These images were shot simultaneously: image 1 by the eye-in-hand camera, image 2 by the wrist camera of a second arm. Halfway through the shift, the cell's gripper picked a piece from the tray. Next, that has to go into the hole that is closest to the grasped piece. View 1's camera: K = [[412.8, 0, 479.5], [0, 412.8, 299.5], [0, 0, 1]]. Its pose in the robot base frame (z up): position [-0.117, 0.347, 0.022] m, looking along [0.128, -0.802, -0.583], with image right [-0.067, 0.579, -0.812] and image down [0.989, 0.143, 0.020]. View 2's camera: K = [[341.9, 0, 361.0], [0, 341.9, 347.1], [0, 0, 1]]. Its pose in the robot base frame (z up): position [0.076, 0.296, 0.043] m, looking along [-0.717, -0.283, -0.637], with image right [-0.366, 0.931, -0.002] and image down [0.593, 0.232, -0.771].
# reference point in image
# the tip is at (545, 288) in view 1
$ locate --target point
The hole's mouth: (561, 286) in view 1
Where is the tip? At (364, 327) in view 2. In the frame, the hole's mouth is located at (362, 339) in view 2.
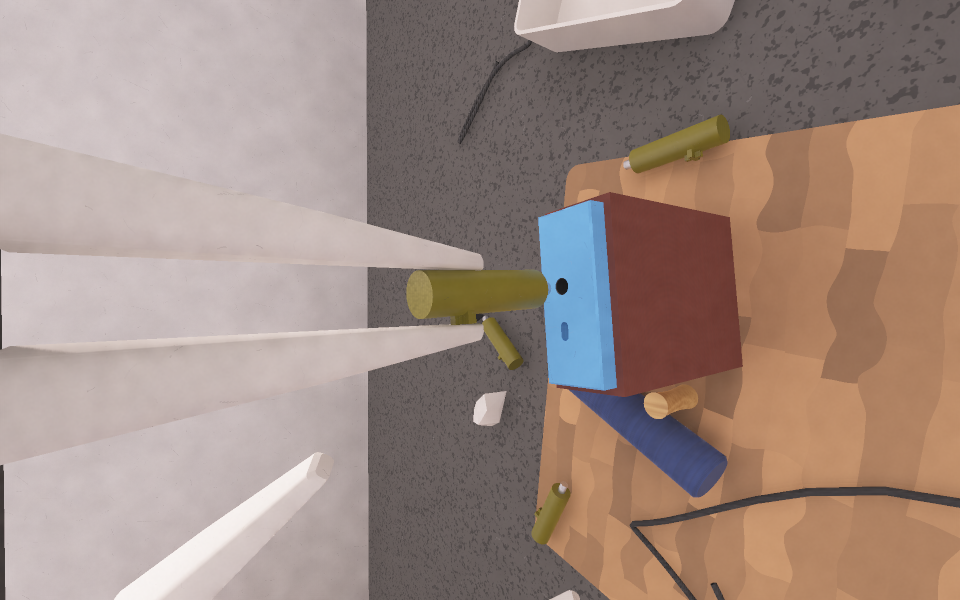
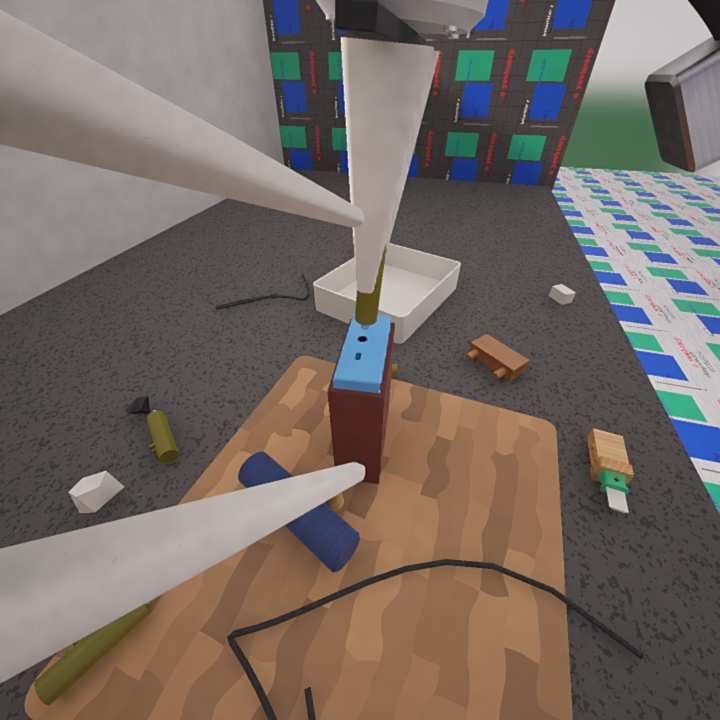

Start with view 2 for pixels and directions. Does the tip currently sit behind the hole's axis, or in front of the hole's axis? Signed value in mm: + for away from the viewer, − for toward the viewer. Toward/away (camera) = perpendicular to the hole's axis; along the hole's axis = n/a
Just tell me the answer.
-1.3
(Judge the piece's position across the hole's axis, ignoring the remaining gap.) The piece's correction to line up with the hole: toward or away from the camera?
Away
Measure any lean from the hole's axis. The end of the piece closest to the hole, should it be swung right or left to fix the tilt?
It should be swung right.
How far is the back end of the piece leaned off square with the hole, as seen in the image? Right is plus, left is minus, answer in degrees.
4°
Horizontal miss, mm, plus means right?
1.7 mm
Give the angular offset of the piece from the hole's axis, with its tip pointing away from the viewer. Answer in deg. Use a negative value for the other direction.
3
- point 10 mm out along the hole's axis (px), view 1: (544, 286)
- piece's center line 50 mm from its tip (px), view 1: (445, 293)
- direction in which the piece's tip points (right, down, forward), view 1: [0.76, -0.05, 0.65]
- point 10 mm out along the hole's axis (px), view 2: (362, 327)
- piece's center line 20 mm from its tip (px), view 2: (367, 303)
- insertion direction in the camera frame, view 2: [0.00, 0.77, 0.64]
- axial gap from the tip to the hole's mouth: 11.2 mm
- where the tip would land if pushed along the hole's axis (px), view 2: (364, 340)
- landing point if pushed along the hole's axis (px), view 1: (565, 288)
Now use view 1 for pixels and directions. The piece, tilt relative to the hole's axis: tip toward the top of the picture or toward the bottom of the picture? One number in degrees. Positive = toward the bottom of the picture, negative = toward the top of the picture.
-2
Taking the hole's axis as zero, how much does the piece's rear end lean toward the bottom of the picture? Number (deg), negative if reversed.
2
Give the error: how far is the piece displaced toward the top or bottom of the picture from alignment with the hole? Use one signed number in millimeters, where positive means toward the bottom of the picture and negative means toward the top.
+0.8 mm
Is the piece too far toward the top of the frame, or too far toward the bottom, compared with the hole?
Too far toward the bottom
